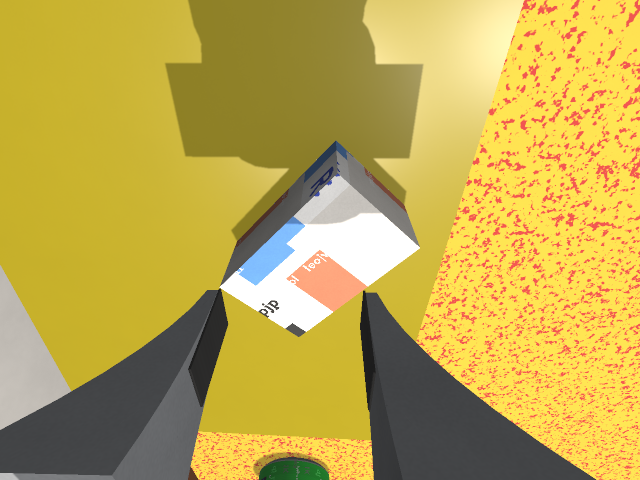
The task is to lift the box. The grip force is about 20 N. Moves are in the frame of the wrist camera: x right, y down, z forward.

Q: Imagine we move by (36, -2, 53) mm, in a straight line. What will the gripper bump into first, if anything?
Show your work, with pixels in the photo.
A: Path of the gripper's tip: (292, 307) to (378, 281)
Height above the table: 95 mm to 49 mm
Nothing is in the way.
Answer: Nothing

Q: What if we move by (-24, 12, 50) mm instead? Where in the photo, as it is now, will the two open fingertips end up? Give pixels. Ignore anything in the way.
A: (202, 311) and (296, 312)

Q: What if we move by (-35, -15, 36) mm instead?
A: (162, 255) and (265, 256)

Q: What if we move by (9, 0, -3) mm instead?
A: (251, 308) and (391, 310)

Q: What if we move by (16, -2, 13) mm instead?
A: (280, 293) and (402, 295)

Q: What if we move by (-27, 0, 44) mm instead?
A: (189, 288) and (287, 289)

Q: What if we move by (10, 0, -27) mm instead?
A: (234, 328) and (415, 331)

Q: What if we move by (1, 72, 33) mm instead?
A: (248, 468) and (354, 471)

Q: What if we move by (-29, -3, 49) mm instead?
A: (189, 280) and (284, 281)
